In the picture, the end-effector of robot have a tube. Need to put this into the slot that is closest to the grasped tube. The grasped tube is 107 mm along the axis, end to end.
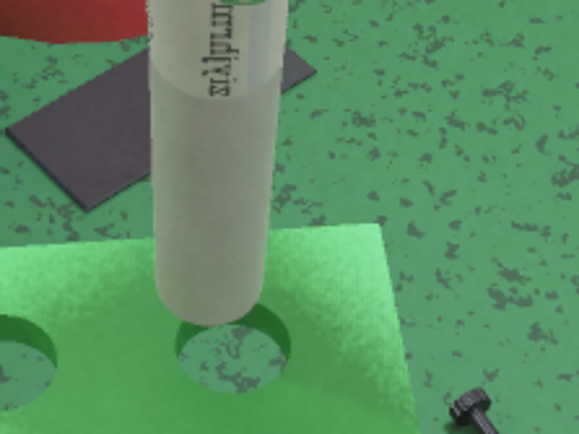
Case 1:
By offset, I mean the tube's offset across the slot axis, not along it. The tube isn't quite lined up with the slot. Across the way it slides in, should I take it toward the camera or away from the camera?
toward
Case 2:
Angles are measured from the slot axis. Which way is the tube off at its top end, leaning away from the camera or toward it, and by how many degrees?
Toward the camera, 9°
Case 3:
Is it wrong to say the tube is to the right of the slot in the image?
Yes
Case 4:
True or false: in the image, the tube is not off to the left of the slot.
False
